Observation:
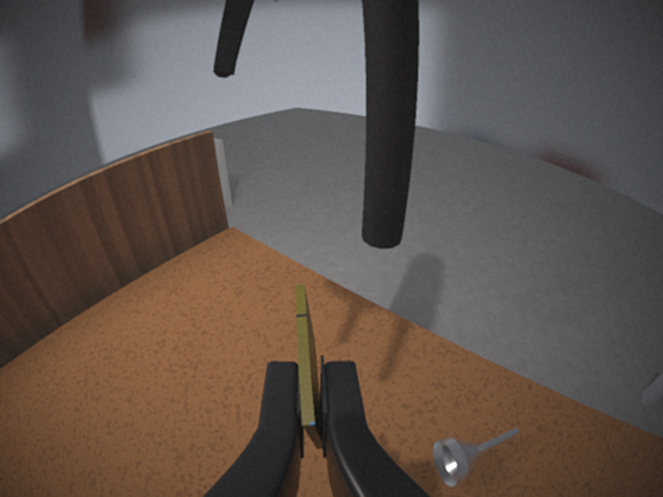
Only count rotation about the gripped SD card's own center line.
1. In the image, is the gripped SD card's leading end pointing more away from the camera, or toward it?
away

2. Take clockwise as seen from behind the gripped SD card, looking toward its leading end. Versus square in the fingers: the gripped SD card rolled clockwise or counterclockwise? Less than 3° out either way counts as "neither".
counterclockwise
